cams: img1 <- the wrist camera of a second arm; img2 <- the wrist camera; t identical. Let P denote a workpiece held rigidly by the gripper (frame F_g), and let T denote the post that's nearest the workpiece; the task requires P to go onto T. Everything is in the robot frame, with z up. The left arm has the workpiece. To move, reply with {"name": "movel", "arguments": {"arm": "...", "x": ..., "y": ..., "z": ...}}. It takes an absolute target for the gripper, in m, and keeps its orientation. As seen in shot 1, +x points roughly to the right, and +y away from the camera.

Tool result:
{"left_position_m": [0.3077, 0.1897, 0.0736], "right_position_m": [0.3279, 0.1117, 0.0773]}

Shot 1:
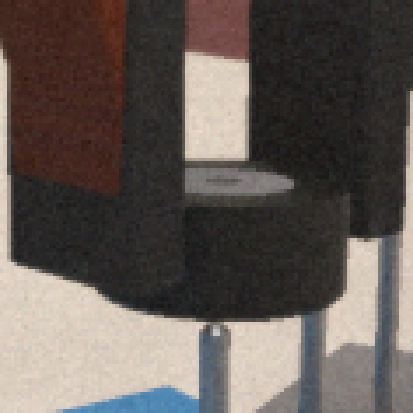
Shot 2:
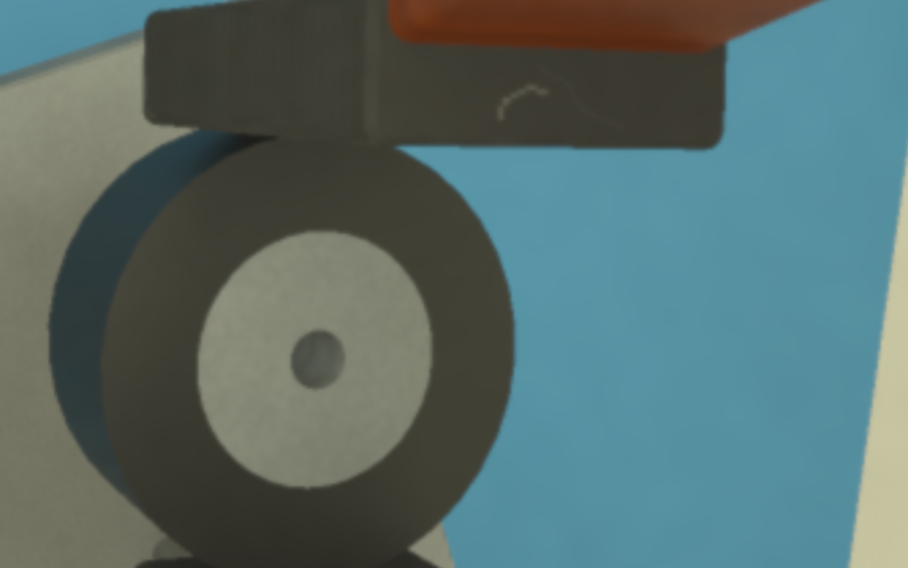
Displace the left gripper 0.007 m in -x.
{"name": "movel", "arguments": {"arm": "left", "x": 0.3007, "y": 0.1897, "z": 0.0736}}
